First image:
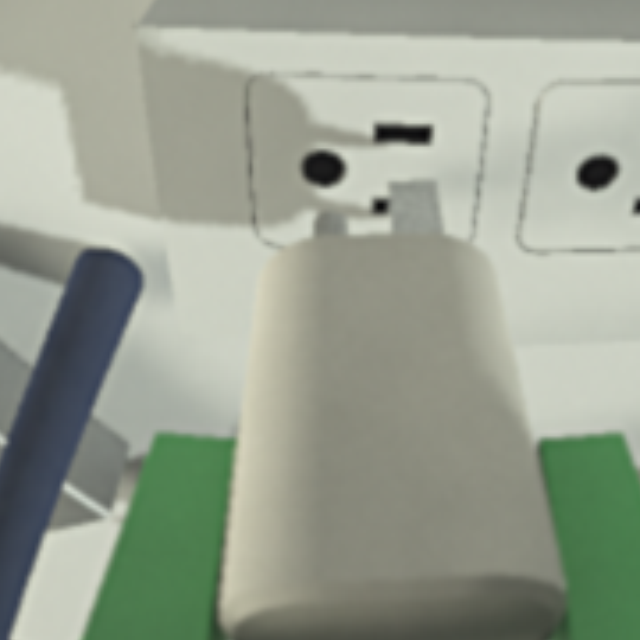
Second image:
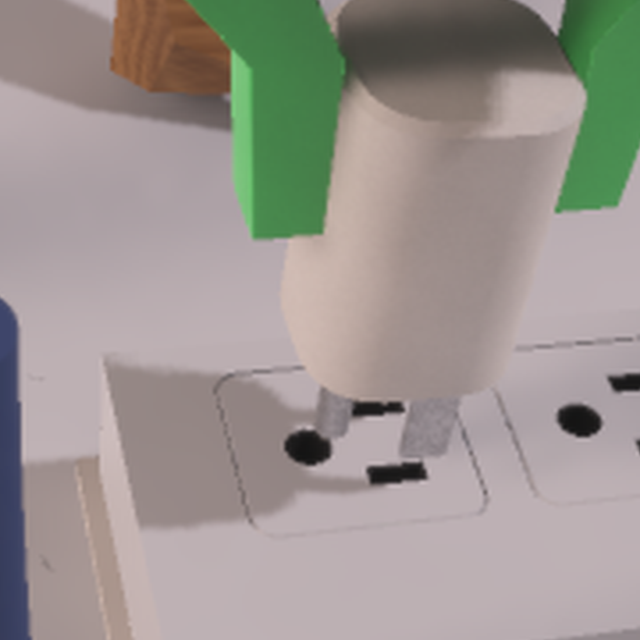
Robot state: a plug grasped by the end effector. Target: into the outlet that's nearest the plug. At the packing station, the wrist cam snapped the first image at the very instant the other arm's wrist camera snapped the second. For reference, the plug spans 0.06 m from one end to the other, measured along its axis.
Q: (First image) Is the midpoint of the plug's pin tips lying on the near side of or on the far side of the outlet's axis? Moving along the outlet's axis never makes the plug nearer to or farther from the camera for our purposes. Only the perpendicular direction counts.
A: Far side
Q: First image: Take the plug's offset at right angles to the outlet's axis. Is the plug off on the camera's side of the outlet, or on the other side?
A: the other side
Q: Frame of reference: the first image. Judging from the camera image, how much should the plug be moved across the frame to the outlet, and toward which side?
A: 1 mm toward the left
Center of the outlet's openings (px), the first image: (365, 170)
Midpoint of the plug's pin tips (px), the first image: (373, 221)
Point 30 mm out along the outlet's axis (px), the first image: (358, 322)
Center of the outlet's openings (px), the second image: (350, 443)
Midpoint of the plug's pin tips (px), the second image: (372, 424)
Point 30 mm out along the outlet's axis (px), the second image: (375, 283)
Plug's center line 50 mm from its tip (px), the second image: (440, 127)
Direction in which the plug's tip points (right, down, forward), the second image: [-0.18, 0.66, 0.73]
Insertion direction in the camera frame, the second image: [-0.14, 0.65, 0.74]
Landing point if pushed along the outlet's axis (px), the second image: (366, 460)
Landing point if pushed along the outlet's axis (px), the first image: (374, 190)
